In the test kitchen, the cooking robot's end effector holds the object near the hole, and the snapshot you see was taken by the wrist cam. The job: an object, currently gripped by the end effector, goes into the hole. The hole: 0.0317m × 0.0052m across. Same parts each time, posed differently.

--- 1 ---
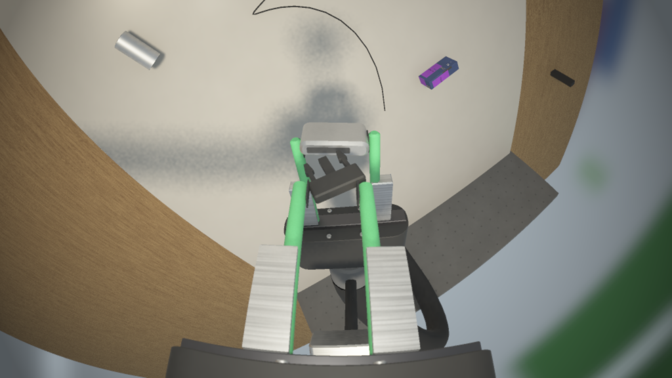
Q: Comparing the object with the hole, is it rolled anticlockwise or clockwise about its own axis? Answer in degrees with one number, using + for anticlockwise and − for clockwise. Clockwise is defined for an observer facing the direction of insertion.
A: 12

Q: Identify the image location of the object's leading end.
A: (322, 159)

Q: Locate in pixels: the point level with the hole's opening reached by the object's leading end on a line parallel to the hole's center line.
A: (322, 153)

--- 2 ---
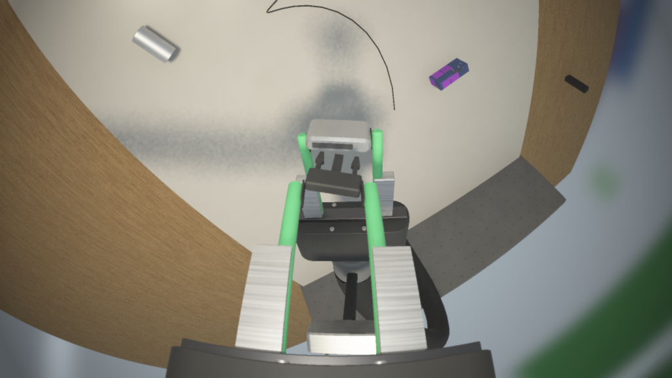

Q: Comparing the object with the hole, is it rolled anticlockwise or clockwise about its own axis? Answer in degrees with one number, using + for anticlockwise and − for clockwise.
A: -3

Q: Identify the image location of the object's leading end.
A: (339, 156)

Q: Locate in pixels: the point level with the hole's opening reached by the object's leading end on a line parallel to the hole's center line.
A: (340, 143)

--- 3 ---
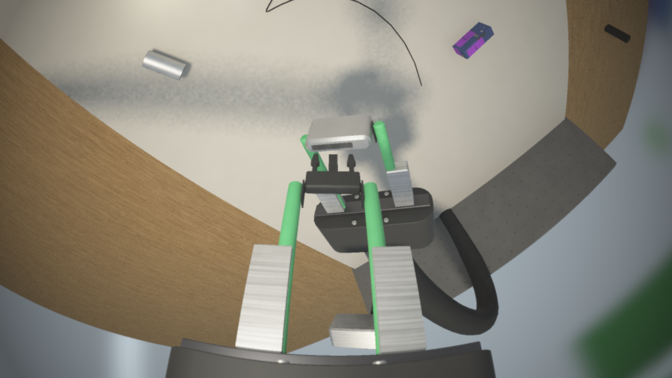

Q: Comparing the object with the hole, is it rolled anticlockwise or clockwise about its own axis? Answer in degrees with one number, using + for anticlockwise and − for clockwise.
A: -12

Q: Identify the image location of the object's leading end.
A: (333, 156)

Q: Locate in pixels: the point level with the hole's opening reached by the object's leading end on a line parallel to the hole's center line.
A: (335, 145)

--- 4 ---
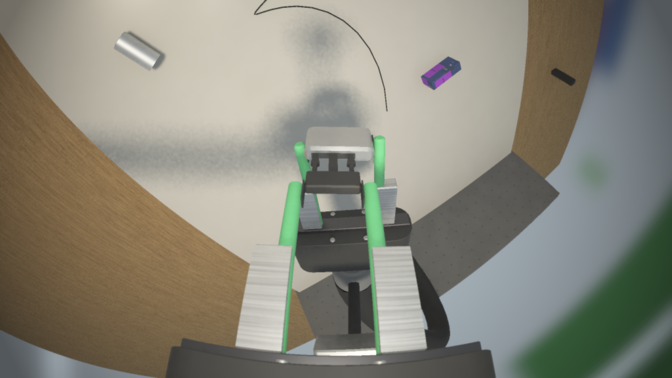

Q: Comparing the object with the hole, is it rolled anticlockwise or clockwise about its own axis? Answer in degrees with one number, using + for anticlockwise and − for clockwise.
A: 0

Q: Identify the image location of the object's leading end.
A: (333, 156)

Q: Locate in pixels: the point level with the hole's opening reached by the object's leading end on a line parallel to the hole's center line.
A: (333, 155)

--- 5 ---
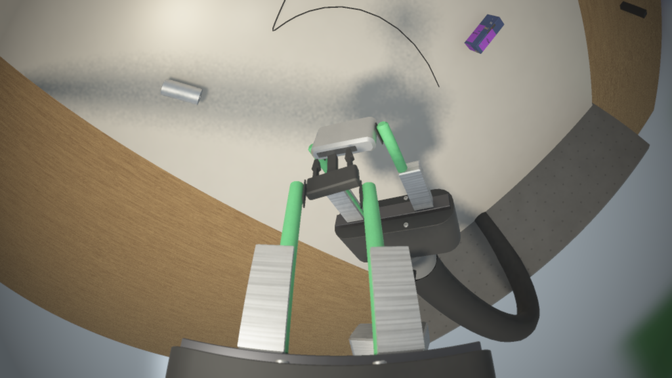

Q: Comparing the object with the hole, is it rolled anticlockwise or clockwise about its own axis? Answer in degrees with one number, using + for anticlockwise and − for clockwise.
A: 2

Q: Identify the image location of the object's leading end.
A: (332, 156)

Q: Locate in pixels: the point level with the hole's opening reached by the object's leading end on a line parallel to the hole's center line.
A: (334, 148)

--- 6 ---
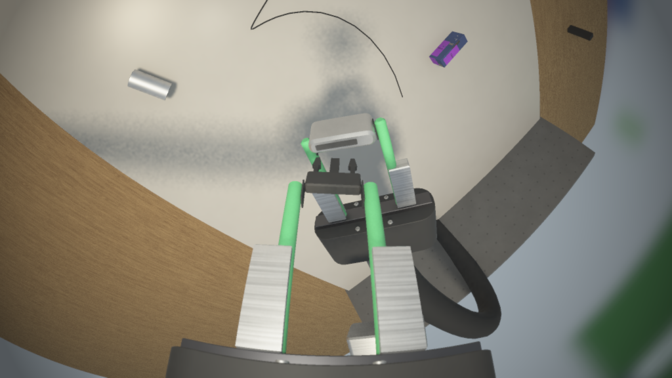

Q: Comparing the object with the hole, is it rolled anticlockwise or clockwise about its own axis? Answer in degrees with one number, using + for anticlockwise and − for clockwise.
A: -13

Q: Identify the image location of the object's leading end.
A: (335, 160)

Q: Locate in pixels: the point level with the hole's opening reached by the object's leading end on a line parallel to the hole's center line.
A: (335, 150)

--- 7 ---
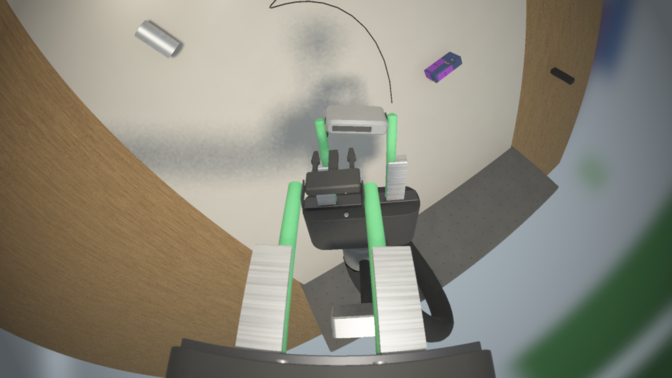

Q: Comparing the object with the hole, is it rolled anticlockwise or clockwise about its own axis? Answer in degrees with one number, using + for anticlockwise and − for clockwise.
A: 9

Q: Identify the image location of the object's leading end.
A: (333, 151)

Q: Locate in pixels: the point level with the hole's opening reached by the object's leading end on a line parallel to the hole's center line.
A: (333, 129)
